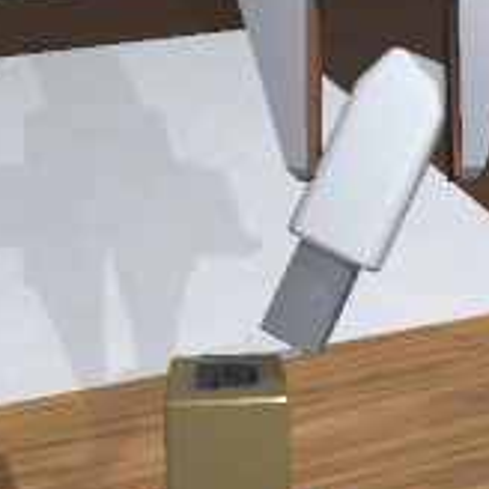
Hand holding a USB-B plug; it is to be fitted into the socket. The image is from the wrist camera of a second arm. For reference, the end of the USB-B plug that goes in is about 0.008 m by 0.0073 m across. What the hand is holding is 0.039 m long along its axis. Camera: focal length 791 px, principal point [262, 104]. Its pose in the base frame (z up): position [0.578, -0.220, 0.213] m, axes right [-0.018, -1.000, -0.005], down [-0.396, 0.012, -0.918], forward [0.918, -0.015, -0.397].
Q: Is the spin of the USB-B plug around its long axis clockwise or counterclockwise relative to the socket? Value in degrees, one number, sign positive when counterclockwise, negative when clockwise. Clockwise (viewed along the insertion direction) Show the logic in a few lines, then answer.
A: Across its tip, its midline runs from [266, 326] to [318, 355]
Matched to the socket, that would run from [265, 328] to [318, 353]
So it's rolled about 22° clockwise
So: -22
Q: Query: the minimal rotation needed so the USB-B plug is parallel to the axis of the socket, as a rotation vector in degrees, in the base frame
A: [-25, -7, 10]
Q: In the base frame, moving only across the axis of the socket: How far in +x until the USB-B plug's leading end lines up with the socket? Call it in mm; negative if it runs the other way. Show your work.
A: Move right ≈ -8.2 mm, along [-0.01, -1.00, 0.00]
Move away from the camera ≈ -0.4 mm, along [0.93, -0.01, -0.36]
x: -8.2 × -0.01 + -0.4 × 0.93 = -0.3 mm
So: -0.3
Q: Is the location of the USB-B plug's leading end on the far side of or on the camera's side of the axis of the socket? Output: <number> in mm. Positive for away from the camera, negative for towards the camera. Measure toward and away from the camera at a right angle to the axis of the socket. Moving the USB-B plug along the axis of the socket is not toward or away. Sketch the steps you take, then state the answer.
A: Tip at [292, 340], socket at [226, 375]
Gap along the axis ≈ 4.1 mm
Pushed straight in, it lands at [292, 373]
Its miss has a component of 1.3 px away from the camera
Scale that way ≈ 3.04 px/mm
Offset = 1.3 / 3.04 = 0.4 mm
So: 0.4
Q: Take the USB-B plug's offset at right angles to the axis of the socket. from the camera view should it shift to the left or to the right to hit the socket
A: to the left
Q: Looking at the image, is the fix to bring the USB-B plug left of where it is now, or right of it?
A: The fix is to bring it left.
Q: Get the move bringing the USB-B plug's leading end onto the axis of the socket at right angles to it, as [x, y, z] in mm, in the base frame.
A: [-0.3, 8.2, 0.1]
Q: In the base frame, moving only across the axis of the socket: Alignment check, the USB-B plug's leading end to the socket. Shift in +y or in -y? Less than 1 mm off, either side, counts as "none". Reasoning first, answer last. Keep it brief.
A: Move right ≈ -8.2 mm, along [-0.01, -1.00, 0.00]
Move away from the camera ≈ -0.4 mm, along [0.93, -0.01, -0.36]
y: -8.2 × -1.0 + -0.4 × -0.01 = 8.2 mm
So: +y
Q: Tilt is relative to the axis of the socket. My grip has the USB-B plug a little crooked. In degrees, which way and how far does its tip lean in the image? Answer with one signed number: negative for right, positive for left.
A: 26°
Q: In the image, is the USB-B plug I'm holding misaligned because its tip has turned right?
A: No
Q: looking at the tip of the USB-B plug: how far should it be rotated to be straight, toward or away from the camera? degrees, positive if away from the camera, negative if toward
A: +8°
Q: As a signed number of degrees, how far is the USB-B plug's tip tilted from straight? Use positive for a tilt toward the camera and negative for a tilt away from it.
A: +8°
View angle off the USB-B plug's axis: 81°
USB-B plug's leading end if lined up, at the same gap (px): [226, 342]
